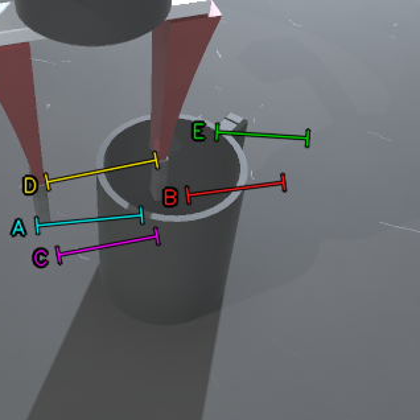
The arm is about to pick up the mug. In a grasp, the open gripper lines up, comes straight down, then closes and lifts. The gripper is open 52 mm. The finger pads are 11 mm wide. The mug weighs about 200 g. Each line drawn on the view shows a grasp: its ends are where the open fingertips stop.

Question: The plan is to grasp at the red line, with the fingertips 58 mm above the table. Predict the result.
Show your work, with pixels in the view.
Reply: Open fingertips: [187, 195] and [283, 182]
Way in: clear.
The fingers overlap it by 29 mm from their tips.
Width at the pads: 5 mm
Once gripped, the pads press on it head-on.
Weight: about 200 g
Center of mass: [173, 221], 30 mm horizontally from the middle of where it's gripped
The pads can hold that.
Answer: It's held firmly, and lifts cleanly.
